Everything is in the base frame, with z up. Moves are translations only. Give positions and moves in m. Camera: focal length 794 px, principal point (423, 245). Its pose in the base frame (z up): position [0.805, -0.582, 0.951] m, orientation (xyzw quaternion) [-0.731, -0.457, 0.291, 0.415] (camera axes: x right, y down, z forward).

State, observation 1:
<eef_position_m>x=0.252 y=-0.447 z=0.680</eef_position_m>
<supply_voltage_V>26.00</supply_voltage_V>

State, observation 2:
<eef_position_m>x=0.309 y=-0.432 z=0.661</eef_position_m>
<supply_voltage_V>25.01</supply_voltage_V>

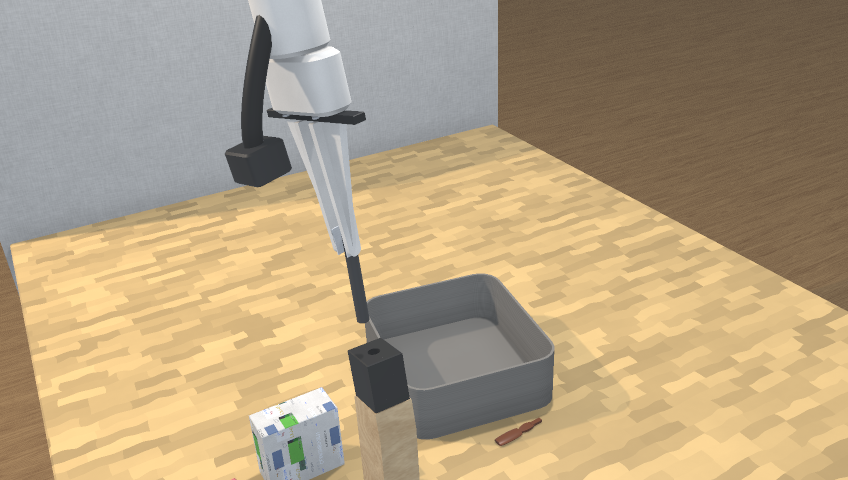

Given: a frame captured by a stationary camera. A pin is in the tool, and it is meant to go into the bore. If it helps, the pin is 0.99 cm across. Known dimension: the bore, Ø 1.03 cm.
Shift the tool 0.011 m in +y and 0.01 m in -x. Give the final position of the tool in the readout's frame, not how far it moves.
x=0.299 y=-0.421 z=0.661
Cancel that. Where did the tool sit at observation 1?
x=0.252 y=-0.447 z=0.680
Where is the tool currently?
x=0.309 y=-0.432 z=0.661
